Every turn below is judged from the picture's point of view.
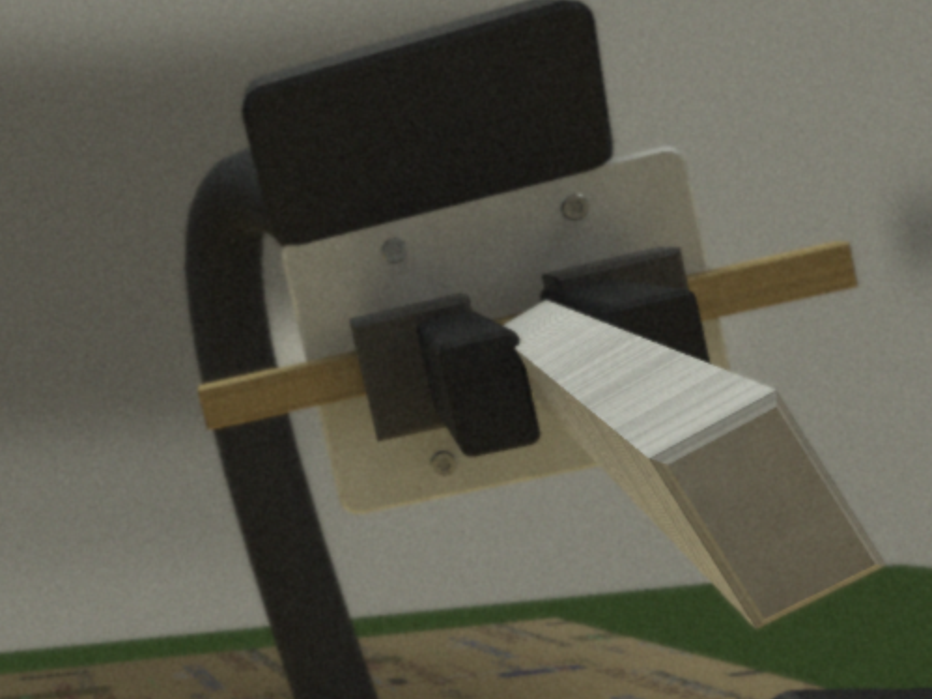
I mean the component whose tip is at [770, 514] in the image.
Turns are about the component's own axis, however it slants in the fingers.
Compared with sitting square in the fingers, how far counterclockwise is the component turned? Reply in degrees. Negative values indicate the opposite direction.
18.7
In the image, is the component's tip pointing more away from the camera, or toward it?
Toward
